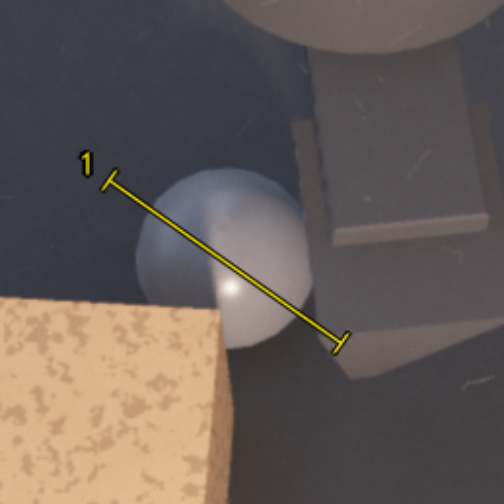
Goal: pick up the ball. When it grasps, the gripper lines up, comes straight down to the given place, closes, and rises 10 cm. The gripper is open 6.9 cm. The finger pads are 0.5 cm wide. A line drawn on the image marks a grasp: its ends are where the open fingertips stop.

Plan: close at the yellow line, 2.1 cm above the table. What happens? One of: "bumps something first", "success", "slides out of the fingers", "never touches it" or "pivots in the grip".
success
